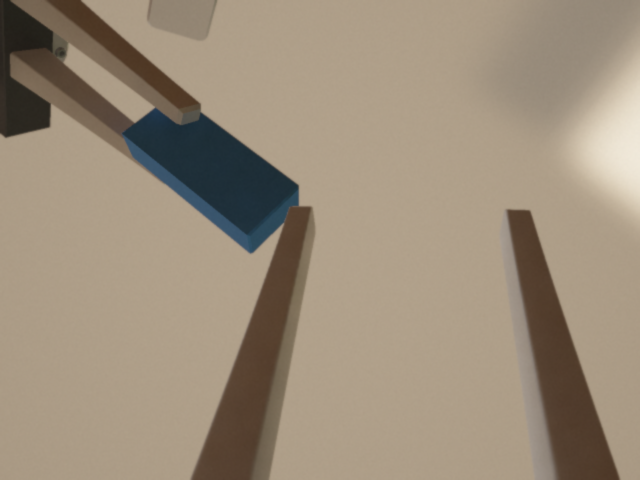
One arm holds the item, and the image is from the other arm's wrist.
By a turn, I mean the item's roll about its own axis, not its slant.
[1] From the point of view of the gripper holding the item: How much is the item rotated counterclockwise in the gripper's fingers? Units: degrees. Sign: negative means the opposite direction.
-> -28

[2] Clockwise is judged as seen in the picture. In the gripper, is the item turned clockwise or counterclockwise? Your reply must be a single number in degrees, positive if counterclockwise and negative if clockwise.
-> 28

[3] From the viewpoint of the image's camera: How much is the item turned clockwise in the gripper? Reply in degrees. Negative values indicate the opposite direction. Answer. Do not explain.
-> -28
